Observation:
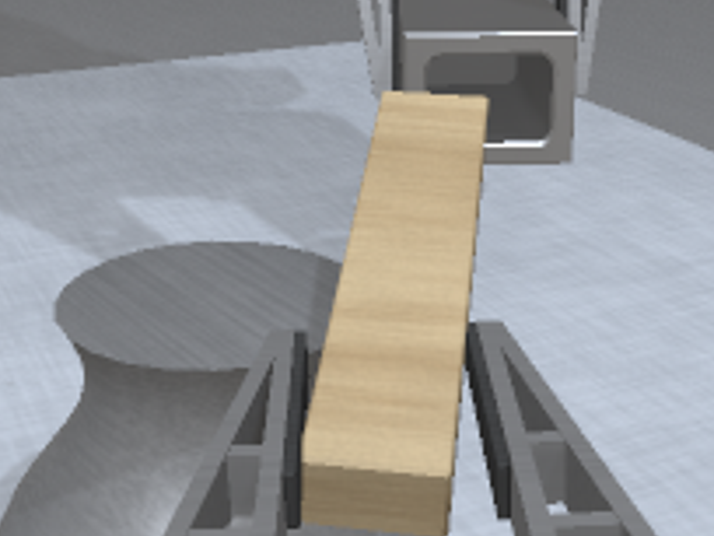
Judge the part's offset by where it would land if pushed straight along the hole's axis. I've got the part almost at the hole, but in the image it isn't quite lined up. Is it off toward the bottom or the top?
bottom
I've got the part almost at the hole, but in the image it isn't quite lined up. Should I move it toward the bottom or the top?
top
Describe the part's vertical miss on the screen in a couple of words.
Too far down
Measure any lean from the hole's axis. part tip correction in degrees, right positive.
-8
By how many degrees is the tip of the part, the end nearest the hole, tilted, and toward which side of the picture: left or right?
8° to the right
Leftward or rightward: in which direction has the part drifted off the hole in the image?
Leftward
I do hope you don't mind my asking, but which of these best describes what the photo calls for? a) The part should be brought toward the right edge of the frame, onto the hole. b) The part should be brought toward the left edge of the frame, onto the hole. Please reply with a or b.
a
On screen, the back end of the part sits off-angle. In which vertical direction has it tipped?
Down
